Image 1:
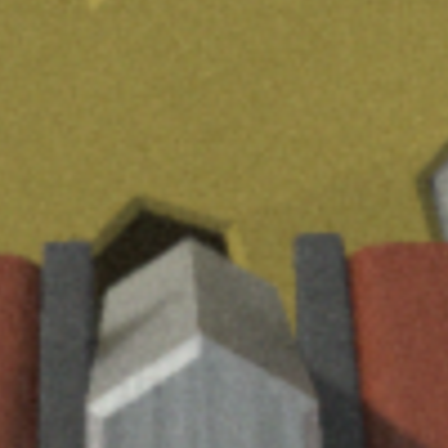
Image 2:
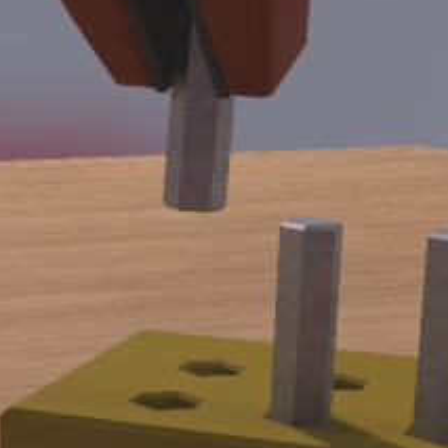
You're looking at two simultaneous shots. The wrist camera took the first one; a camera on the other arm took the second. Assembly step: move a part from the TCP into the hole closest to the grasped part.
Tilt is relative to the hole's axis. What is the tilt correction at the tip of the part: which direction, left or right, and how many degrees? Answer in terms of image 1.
Right, 2°
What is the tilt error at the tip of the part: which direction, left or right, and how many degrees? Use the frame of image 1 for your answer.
Left, 2°
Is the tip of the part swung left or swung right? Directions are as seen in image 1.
It's swung left.
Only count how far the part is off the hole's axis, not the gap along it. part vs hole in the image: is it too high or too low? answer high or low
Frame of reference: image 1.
high
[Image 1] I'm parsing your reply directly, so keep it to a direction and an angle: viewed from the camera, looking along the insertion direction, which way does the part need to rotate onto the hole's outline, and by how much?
counterclockwise 13°
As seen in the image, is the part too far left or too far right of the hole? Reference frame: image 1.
Too far right
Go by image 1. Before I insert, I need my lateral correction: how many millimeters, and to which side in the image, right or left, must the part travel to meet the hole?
2.1 mm, left
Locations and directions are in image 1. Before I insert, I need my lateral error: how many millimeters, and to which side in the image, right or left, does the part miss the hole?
2.1 mm, right
